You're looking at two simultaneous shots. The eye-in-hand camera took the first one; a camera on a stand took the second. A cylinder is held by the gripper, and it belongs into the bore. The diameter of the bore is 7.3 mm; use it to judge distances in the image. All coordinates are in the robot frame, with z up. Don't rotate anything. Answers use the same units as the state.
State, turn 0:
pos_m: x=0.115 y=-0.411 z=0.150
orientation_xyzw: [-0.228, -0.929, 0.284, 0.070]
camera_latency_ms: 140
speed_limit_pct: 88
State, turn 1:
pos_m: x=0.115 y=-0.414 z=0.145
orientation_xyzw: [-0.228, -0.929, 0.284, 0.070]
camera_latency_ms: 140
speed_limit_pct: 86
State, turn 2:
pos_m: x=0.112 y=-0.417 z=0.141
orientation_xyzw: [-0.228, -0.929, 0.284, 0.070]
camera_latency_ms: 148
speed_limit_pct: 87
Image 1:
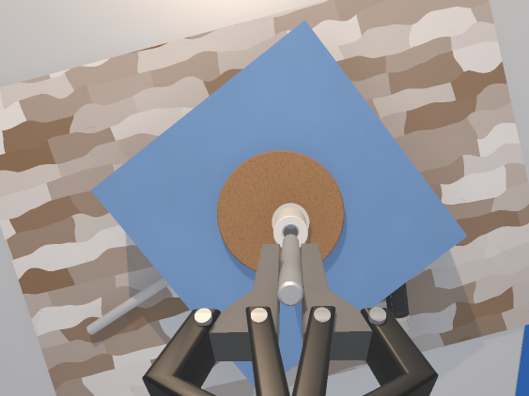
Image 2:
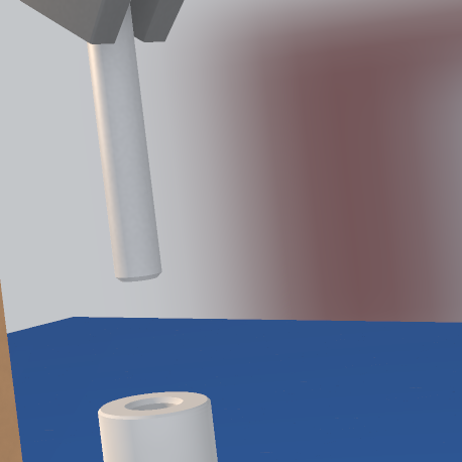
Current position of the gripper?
x=0.112 y=-0.417 z=0.141
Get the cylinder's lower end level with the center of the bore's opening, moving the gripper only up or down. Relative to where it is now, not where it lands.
x=0.000 y=0.000 z=-0.019
